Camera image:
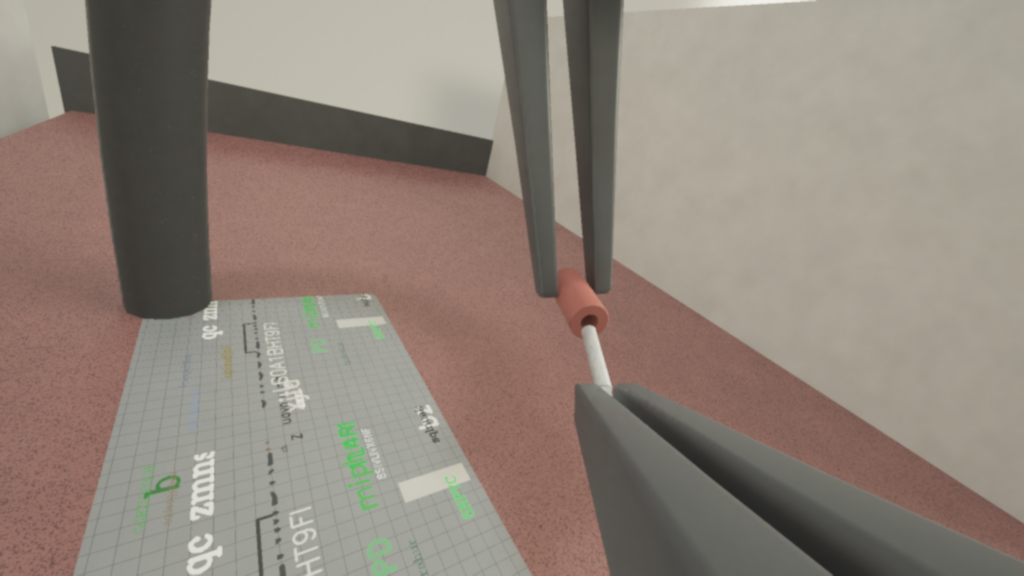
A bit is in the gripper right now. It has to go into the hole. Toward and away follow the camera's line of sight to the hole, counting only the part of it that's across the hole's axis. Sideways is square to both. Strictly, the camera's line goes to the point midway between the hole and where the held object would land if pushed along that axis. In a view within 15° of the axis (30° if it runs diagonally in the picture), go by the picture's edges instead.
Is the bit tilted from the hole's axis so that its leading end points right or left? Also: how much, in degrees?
right, 10.1 degrees
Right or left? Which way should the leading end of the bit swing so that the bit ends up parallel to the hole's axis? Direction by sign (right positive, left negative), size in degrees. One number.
-10.1
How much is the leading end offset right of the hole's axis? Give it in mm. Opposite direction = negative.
-2
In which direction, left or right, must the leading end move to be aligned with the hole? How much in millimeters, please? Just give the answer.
right, 2 mm
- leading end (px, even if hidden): [588, 330]
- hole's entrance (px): [589, 322]
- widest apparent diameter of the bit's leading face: 11 px
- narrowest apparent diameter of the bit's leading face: 8 px
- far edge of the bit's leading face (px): [590, 333]
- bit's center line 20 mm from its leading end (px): [599, 374]
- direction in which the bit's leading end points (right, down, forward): [-0.01, -0.55, 0.84]
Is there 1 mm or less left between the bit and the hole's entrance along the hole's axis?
no
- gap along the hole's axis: 4 mm
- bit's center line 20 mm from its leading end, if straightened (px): [610, 368]
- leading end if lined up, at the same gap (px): [593, 328]
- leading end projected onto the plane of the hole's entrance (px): [584, 324]
